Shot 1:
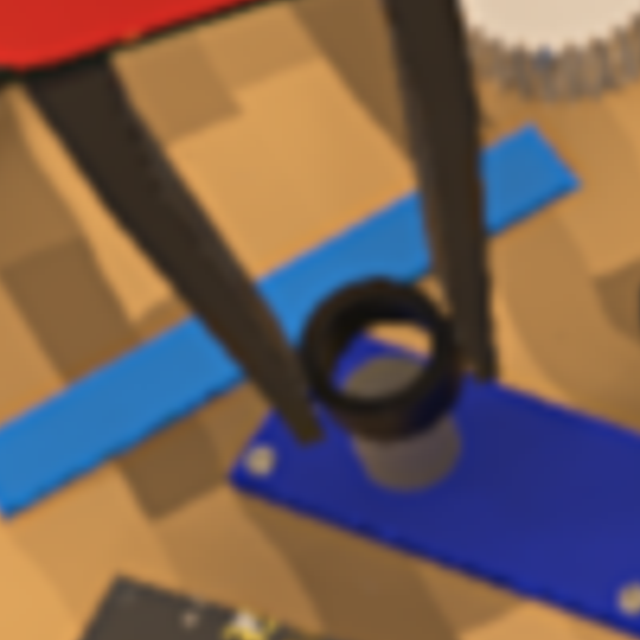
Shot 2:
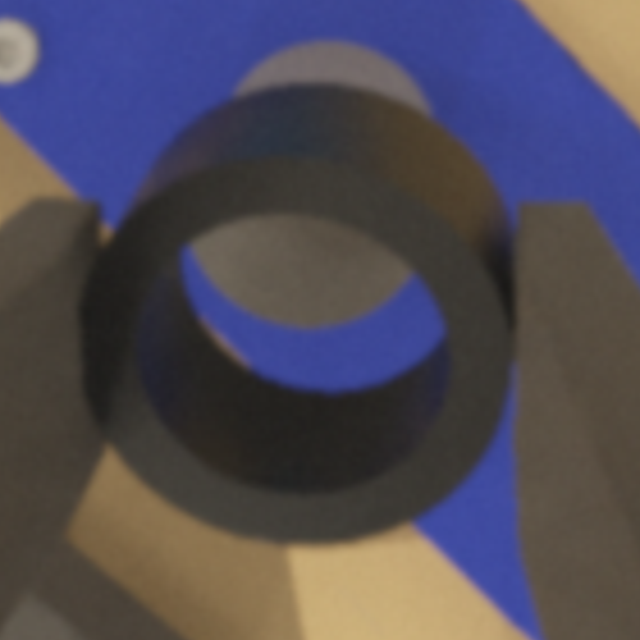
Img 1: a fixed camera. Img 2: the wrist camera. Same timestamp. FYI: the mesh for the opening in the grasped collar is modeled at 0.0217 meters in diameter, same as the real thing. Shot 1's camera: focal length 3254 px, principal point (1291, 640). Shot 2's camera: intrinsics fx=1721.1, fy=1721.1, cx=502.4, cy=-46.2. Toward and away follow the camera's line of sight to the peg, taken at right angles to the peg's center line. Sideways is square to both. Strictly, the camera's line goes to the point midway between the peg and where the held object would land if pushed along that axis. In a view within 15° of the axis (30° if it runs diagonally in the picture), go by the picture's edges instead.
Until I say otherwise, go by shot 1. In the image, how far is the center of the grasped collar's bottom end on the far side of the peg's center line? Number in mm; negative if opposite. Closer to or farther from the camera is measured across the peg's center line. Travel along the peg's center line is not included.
-2

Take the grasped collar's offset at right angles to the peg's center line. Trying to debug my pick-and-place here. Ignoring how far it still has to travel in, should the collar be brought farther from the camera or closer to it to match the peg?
Farther

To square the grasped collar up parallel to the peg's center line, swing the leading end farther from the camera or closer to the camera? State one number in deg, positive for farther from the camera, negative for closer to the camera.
-9

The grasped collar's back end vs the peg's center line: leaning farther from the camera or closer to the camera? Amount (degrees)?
Closer, 9 deg
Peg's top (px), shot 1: (389, 396)
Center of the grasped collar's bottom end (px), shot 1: (391, 374)
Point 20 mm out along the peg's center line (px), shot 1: (366, 341)
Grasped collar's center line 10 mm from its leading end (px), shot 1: (379, 354)
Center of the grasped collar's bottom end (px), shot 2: (322, 265)
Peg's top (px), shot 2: (308, 209)
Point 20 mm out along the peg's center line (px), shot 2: (281, 289)
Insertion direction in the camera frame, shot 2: [-0.02, -0.14, 0.99]
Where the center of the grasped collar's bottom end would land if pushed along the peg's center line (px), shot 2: (332, 229)
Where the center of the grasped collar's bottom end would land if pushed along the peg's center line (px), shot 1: (401, 400)

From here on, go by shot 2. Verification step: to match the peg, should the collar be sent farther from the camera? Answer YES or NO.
NO

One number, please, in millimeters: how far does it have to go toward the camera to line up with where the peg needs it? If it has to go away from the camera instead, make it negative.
+1 mm
